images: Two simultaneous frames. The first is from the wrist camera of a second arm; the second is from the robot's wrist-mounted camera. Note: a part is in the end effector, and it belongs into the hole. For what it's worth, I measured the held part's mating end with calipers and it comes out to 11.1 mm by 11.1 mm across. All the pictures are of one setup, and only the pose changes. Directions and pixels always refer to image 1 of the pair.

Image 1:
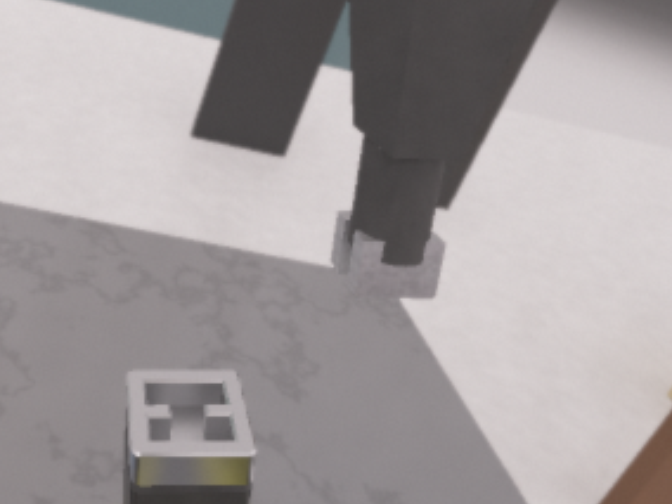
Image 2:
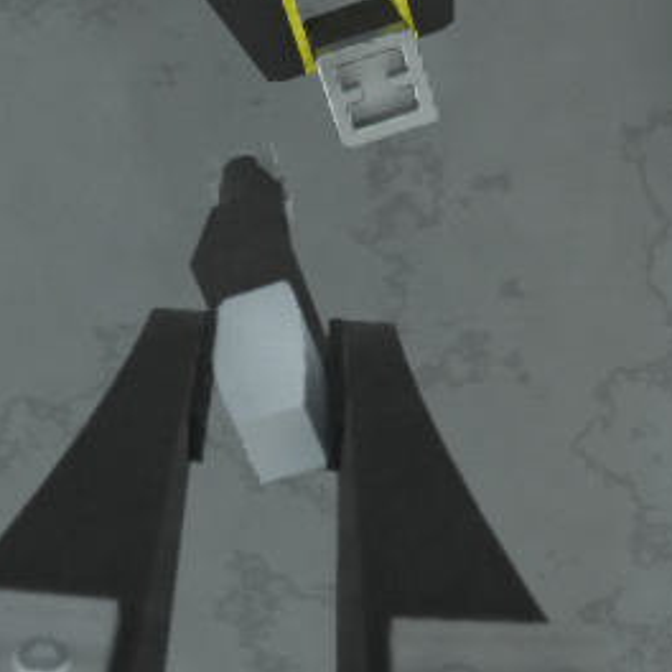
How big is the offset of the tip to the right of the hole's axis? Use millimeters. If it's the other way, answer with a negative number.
25

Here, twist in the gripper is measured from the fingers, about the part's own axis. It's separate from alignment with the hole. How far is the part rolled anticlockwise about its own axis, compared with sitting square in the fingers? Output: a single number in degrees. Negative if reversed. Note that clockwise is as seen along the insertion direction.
22
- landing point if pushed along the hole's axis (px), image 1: (352, 408)

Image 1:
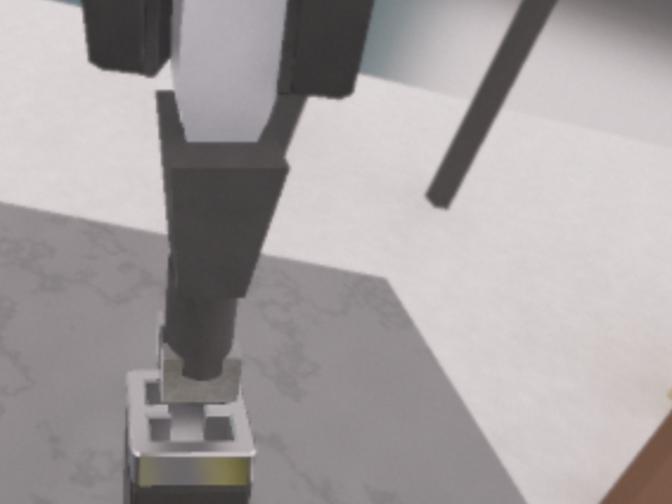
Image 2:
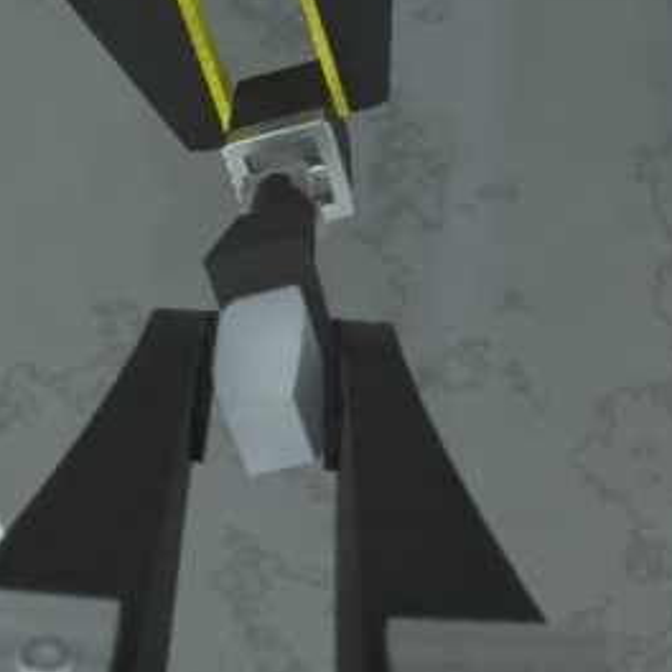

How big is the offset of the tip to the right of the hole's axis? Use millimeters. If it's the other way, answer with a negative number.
1

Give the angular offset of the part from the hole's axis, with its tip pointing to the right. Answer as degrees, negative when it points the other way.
0

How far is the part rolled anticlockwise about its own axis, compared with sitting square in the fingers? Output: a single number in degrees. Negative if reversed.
20
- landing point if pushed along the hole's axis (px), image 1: (191, 410)

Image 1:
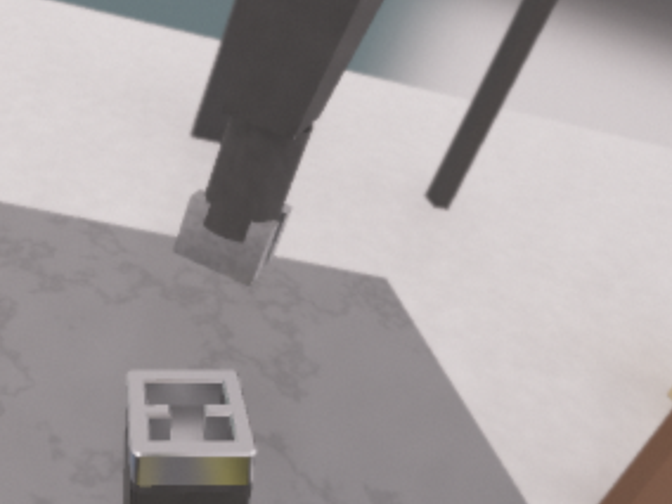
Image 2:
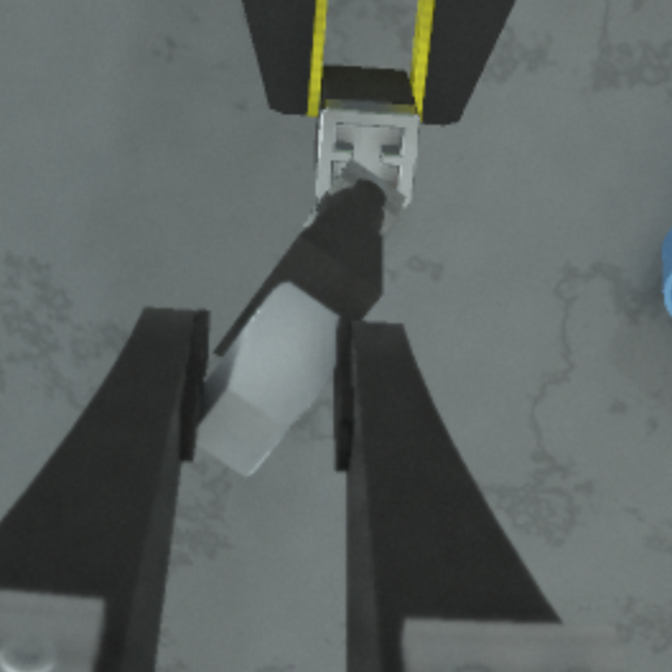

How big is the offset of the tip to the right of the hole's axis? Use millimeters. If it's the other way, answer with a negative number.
3

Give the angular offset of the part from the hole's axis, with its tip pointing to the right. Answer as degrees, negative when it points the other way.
-13

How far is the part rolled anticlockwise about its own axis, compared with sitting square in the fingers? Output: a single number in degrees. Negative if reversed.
-28
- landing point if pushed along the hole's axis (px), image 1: (206, 421)
